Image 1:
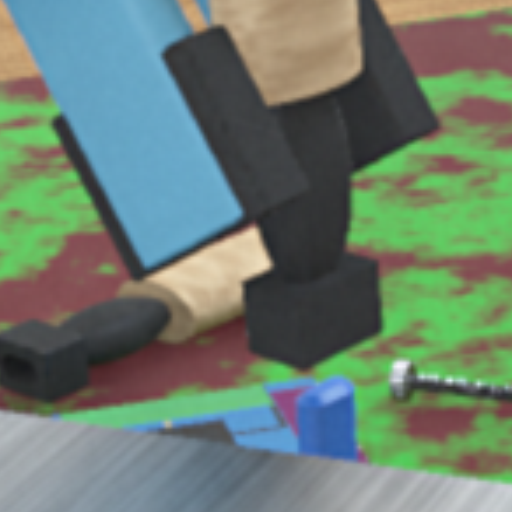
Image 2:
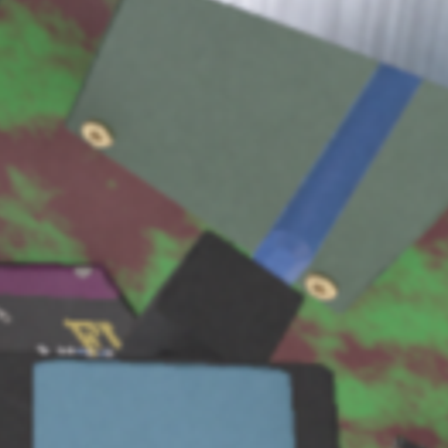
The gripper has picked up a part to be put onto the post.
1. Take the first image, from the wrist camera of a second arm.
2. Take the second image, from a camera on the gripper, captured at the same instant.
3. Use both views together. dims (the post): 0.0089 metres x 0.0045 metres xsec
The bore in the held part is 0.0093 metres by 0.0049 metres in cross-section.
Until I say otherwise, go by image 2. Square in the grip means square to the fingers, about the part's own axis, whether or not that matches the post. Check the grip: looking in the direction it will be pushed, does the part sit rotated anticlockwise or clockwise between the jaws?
It sits rotated clockwise between the jaws.
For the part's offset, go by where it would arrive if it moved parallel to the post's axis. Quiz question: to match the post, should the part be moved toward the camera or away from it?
Away from it
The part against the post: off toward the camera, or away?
toward the camera
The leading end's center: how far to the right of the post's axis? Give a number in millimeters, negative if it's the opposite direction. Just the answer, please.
-2
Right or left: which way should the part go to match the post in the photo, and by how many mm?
Right, 2 mm
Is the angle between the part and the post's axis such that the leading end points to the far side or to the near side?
Far side
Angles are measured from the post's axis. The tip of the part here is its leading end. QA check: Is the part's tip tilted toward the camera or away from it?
The tip is tilted 2° away from the camera.
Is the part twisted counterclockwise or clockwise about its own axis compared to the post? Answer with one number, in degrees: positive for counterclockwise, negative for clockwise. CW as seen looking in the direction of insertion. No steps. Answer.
-2
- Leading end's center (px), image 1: (316, 343)
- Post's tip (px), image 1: (324, 386)
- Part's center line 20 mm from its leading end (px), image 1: (302, 192)
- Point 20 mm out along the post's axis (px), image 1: (317, 238)
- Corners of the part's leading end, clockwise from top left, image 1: (245, 353), (329, 314), (387, 332), (303, 373)
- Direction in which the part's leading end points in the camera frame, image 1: [0.07, 0.92, 0.37]
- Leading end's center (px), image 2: (226, 296)
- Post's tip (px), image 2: (275, 267)
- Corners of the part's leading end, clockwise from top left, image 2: (208, 224), (310, 295), (242, 362), (150, 298)
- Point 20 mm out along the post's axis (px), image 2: (167, 433)
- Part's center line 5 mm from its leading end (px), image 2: (200, 338)
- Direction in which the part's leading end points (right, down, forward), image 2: [0.49, -0.74, 0.47]
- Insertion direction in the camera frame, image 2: [0.51, -0.74, 0.43]
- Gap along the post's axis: 8 mm
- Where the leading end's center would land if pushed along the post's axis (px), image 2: (267, 234)
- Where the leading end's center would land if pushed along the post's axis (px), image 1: (319, 400)
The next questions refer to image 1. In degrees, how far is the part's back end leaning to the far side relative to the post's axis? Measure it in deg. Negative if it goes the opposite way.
-1
